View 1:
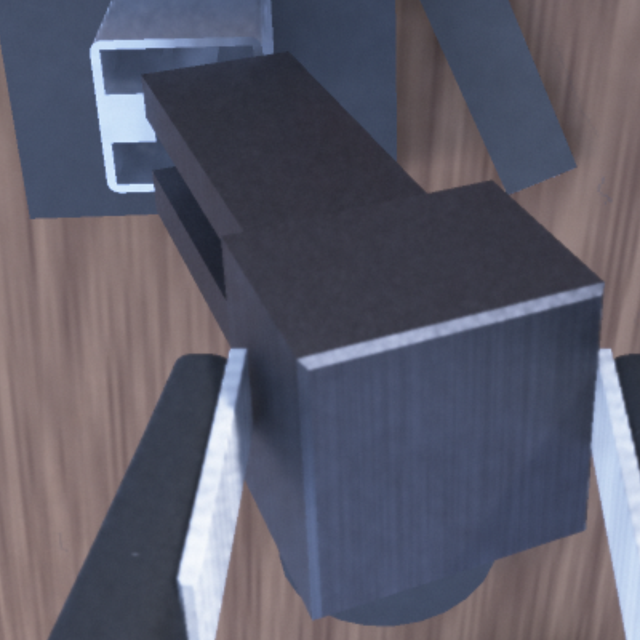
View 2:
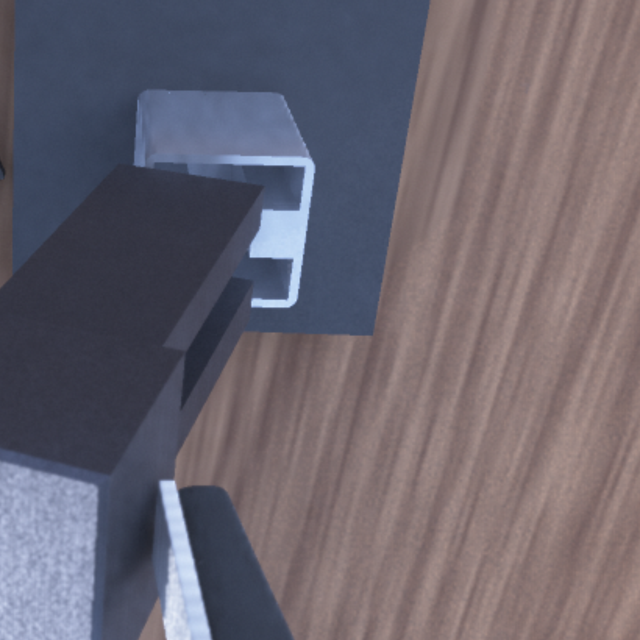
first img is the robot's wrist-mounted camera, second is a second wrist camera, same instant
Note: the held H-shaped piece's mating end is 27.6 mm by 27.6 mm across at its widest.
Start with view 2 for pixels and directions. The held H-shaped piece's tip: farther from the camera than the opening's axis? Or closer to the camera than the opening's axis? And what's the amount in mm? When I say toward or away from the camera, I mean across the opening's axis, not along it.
2.5 mm closer
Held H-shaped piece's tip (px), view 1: (222, 131)
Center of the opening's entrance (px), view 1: (183, 116)
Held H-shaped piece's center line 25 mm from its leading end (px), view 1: (262, 187)
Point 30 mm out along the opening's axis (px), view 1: (166, 190)
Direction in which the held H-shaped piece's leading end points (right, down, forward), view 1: [-0.41, -0.42, 0.81]
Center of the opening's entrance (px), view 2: (222, 232)
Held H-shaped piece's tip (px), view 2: (184, 242)
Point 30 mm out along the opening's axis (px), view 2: (239, 303)
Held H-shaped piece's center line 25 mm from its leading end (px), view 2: (144, 298)
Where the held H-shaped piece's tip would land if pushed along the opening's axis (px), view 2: (182, 229)
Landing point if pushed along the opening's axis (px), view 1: (224, 117)
